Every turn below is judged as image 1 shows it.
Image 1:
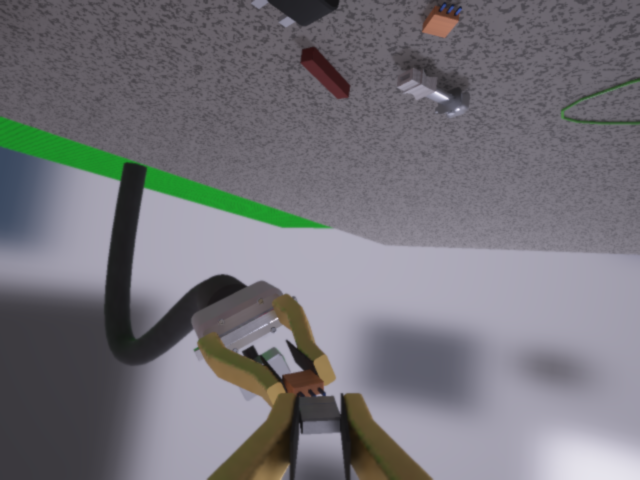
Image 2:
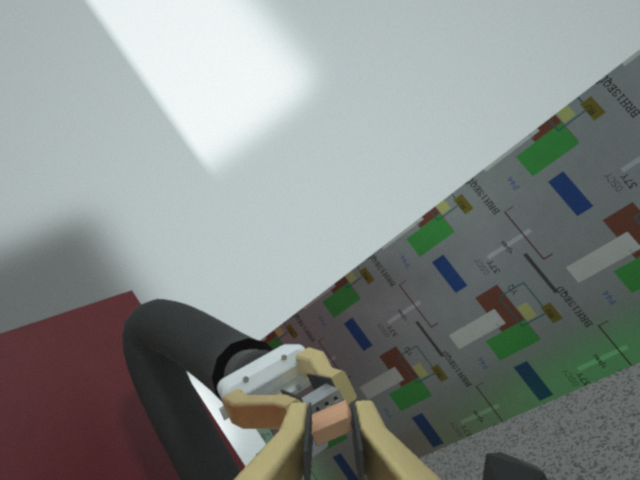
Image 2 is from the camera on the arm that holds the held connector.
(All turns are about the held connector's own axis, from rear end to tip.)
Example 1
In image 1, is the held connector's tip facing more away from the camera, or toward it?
Toward
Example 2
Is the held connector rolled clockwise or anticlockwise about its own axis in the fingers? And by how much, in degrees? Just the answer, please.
Clockwise, 22°
